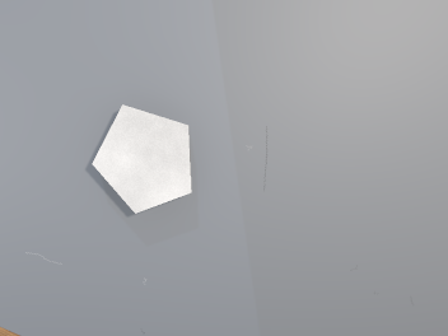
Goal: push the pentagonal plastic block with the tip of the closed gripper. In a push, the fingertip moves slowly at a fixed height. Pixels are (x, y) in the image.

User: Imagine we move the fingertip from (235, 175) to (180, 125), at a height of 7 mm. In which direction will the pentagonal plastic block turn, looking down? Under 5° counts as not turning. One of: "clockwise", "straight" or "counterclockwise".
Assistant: counterclockwise
